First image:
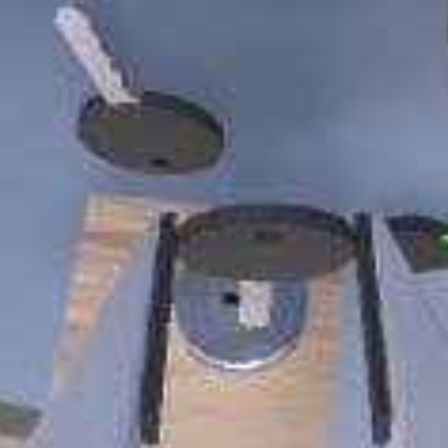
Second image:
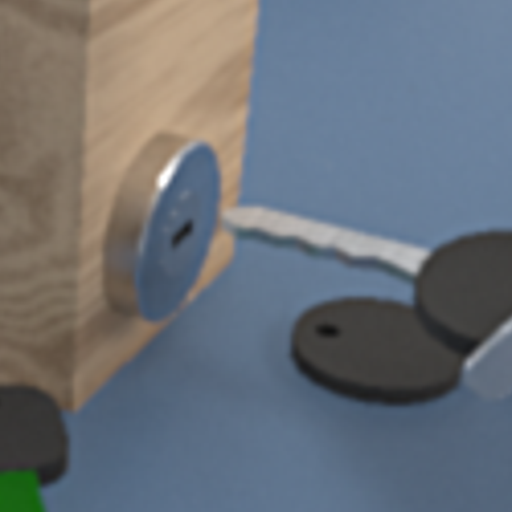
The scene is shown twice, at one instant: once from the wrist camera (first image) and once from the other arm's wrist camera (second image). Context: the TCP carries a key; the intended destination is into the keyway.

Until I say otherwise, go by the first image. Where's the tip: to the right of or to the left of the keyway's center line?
right
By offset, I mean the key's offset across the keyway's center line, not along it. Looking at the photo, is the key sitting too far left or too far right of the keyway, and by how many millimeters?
Too far right, 2.9 mm
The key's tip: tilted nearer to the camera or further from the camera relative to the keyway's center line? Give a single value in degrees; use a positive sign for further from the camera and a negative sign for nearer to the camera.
3
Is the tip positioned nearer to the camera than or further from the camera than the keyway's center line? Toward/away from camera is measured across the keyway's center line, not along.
nearer
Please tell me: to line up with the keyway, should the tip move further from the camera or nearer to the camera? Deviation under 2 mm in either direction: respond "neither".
further
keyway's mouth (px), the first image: (239,300)
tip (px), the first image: (256,320)
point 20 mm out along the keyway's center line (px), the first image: (237,260)
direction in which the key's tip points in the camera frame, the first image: [-0.04, 0.34, 0.94]
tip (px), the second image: (224,218)
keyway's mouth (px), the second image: (182,233)
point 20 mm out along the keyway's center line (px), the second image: (317,272)
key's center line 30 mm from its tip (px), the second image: (440,275)
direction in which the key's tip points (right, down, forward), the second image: [-0.88, -0.28, 0.39]
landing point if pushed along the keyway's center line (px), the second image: (172,204)
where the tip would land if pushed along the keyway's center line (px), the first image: (256,333)
